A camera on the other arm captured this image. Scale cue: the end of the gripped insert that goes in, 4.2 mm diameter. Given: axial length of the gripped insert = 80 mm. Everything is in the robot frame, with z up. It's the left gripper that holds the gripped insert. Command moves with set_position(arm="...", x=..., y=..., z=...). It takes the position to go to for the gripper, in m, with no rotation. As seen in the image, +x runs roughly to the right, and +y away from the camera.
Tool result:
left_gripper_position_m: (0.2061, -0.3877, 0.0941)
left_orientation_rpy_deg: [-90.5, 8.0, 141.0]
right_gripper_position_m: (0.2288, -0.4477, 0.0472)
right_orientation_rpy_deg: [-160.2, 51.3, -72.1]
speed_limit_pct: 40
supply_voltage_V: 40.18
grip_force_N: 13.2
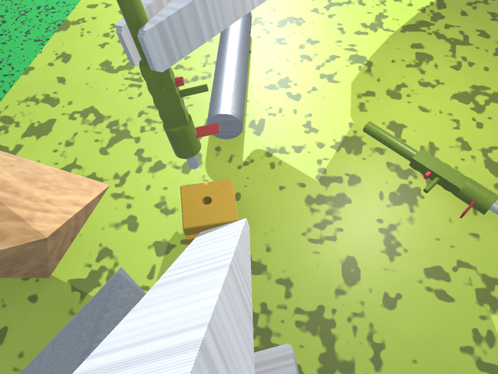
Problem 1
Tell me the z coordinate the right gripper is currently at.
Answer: 0.0472 m
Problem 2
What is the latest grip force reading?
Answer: 13.2 N
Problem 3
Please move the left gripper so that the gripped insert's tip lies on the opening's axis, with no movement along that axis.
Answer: set_position(arm="left", x=0.2081, y=-0.3895, z=0.0941)
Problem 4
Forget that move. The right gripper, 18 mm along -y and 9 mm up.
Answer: set_position(arm="right", x=0.2288, y=-0.4657, z=0.0562)
